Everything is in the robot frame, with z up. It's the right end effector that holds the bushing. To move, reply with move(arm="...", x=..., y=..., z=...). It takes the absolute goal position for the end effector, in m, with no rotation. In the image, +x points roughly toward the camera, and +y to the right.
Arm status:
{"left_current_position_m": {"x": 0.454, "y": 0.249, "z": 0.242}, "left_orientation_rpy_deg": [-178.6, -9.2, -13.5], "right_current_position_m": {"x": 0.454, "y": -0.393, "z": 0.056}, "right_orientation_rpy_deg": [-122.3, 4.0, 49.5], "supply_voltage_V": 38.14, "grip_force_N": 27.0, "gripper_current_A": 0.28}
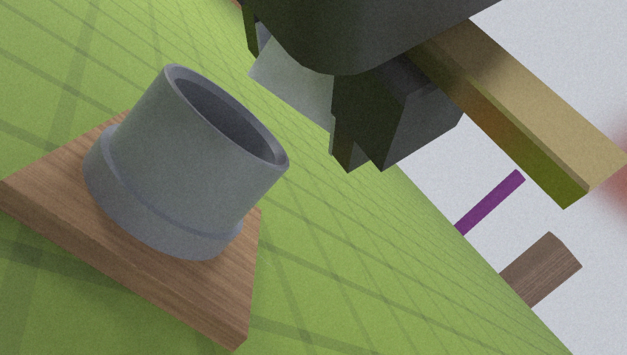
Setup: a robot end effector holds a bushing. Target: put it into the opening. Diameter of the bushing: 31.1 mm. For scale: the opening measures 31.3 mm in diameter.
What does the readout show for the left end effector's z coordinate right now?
0.242

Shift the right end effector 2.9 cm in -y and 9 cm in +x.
move(arm="right", x=0.544, y=-0.422, z=0.056)

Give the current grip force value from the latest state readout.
27.0 N
